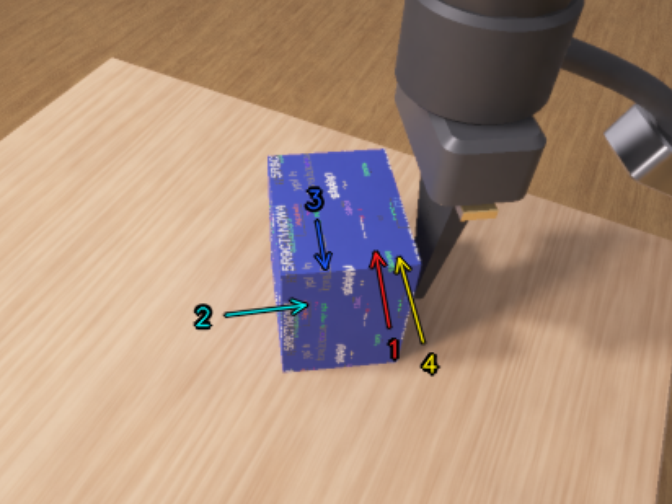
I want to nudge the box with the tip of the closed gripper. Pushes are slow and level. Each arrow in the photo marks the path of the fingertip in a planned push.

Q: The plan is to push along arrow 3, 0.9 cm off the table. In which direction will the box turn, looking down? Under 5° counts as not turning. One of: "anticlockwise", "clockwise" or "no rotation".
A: no rotation

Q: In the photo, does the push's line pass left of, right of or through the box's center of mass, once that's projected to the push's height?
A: Through it

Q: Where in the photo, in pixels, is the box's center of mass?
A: (333, 261)

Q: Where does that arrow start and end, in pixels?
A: From (317, 221) to (325, 267)
